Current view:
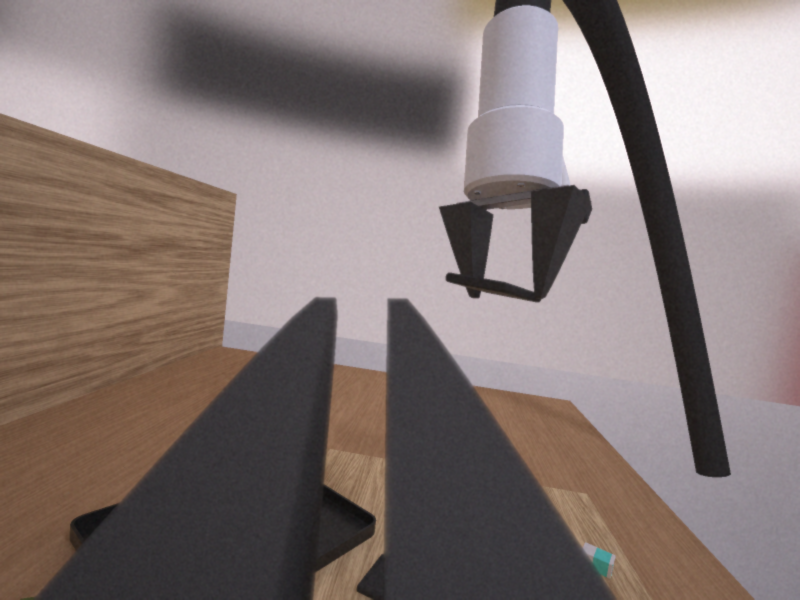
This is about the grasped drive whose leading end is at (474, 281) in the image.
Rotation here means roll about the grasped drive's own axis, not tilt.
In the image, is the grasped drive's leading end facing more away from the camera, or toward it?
Toward
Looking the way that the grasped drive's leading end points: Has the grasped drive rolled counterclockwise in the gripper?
Yes
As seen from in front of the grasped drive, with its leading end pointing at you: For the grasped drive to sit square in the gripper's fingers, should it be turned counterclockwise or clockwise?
Counterclockwise
